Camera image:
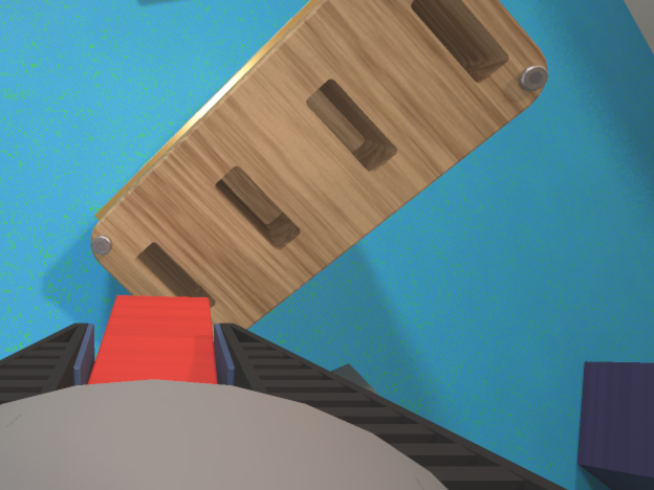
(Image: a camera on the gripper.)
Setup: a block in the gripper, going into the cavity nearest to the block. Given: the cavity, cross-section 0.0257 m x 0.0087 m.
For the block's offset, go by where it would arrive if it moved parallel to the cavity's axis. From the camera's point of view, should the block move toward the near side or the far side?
Toward the near side.
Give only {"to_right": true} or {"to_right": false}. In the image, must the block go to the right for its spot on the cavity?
{"to_right": true}
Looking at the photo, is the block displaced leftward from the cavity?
Yes
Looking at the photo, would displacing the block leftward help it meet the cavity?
No
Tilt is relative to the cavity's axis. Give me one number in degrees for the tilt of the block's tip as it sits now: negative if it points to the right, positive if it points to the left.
+3°
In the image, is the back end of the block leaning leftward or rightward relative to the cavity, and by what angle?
Rightward, 3°
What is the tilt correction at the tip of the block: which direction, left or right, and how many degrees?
Right, 3°
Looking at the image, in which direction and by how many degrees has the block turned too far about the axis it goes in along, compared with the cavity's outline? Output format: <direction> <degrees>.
counterclockwise 45
